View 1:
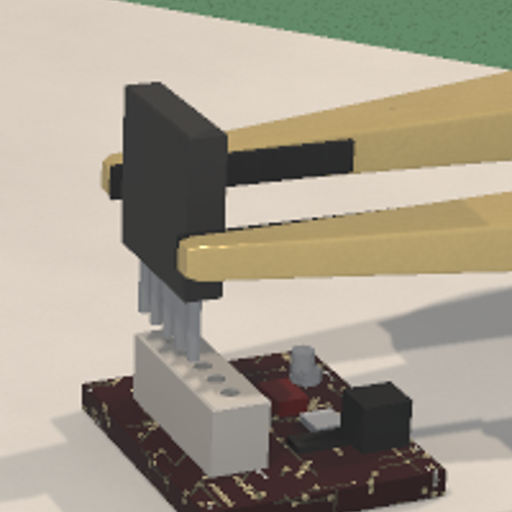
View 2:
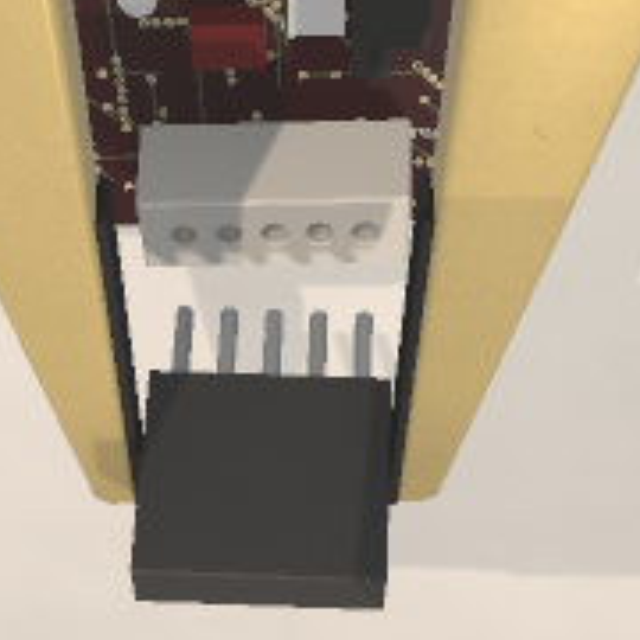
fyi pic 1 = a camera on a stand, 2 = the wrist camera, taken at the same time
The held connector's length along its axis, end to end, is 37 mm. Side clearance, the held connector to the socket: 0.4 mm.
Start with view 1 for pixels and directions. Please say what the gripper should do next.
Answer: Turn the held connector 2° counterclockwise, as seen from its back end. Shift the held connector 5 mm right and 2 mm away from the camera. Then push it straight in.
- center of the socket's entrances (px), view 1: (201, 365)
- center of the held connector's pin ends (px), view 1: (168, 334)
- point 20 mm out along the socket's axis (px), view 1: (206, 246)
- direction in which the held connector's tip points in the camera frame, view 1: [-0.02, 0.91, 0.41]
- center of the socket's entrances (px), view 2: (274, 235)
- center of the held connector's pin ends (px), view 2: (274, 314)
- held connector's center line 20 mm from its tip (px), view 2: (266, 460)
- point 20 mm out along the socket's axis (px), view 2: (270, 380)
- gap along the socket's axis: 6 mm
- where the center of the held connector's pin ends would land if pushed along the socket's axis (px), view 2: (275, 273)
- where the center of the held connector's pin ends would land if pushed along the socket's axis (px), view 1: (167, 370)
